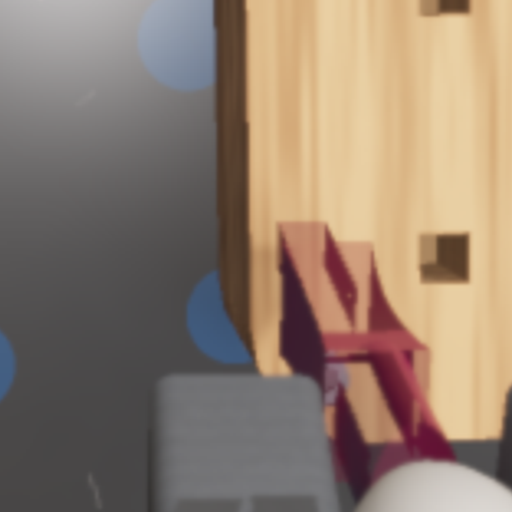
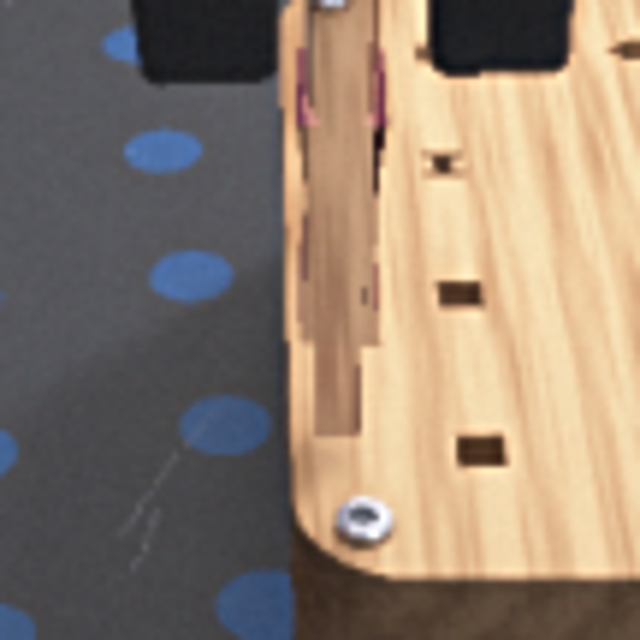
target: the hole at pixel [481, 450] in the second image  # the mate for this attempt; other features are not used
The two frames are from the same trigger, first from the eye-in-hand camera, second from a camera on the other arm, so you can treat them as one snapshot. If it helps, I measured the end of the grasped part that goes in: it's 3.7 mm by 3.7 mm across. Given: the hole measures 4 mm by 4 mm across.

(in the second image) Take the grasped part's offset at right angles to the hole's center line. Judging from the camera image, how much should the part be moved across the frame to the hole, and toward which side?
11.9 mm toward the right
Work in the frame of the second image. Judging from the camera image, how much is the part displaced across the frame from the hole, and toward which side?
11.9 mm toward the left
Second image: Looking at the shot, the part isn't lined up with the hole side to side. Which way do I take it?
Right
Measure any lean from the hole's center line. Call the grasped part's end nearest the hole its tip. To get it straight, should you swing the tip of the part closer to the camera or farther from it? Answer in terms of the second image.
closer
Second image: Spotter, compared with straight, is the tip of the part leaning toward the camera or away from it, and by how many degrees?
Away from the camera, 11°
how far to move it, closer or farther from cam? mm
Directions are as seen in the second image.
closer, 1.0 mm
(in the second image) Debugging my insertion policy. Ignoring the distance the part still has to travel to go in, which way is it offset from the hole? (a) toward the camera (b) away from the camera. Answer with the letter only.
b
